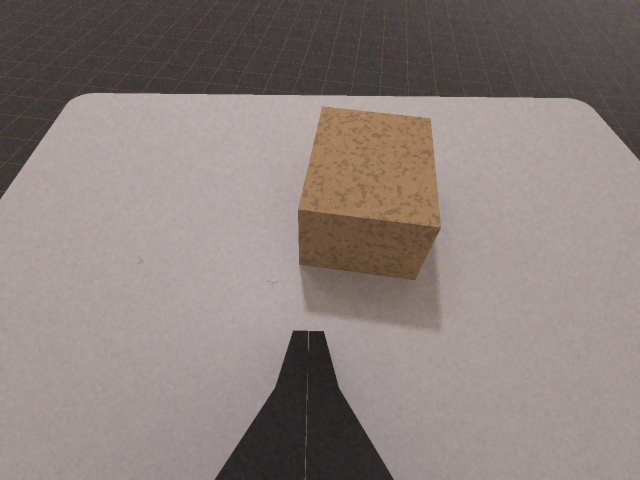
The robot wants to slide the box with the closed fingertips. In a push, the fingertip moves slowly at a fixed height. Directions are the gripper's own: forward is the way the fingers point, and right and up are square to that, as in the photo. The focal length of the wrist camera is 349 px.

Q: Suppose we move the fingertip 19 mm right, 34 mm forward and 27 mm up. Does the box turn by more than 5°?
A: No.
